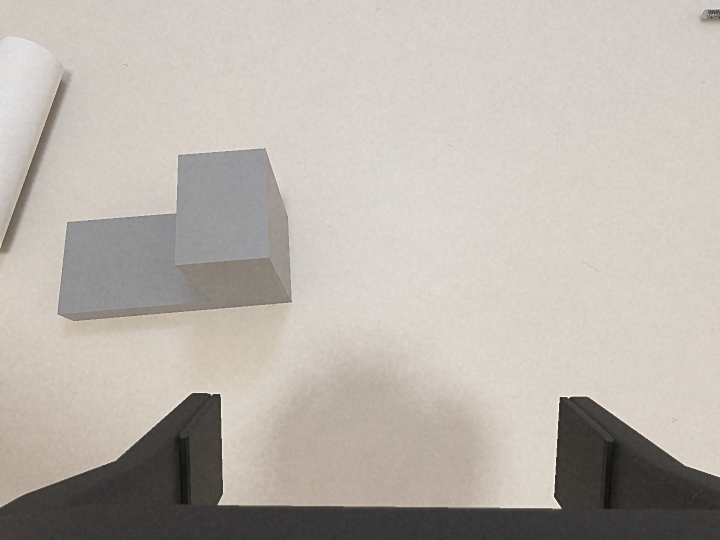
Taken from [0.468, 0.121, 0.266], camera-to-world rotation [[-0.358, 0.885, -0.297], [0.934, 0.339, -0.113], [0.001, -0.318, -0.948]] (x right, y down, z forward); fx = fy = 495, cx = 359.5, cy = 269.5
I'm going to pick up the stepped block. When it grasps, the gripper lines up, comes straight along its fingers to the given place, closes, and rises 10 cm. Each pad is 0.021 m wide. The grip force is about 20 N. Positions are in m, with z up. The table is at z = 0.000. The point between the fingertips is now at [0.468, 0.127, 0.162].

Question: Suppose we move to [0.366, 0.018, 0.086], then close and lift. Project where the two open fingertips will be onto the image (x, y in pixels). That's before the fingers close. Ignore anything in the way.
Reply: [145, 110] and [298, 111]

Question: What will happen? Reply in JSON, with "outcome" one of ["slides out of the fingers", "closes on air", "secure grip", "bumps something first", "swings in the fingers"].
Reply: {"outcome": "closes on air"}
